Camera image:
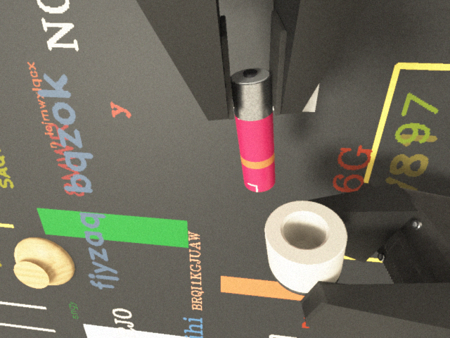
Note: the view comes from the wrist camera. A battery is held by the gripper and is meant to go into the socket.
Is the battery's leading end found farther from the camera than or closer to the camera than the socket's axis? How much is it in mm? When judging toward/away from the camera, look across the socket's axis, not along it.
farther, 22.1 mm
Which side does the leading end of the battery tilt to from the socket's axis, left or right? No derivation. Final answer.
left
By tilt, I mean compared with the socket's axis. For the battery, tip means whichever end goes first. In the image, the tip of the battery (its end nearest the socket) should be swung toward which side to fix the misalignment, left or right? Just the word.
right
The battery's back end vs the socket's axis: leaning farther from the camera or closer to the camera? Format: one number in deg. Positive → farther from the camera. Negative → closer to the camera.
-1
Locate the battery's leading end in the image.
(259, 181)
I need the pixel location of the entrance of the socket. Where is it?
(304, 229)
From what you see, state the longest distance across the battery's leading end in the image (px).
31 px
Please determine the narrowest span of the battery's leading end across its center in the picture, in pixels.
21 px
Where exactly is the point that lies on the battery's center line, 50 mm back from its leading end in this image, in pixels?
(250, 75)
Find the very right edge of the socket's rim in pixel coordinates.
(326, 228)
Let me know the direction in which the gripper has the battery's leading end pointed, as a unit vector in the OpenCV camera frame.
[0.14, 0.76, 0.64]
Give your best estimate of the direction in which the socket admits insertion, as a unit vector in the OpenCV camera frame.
[0.17, 0.77, 0.62]
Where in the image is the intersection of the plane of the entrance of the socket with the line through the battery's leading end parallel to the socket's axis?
(261, 192)
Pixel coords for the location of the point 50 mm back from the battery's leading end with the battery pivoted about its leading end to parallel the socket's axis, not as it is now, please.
(245, 74)
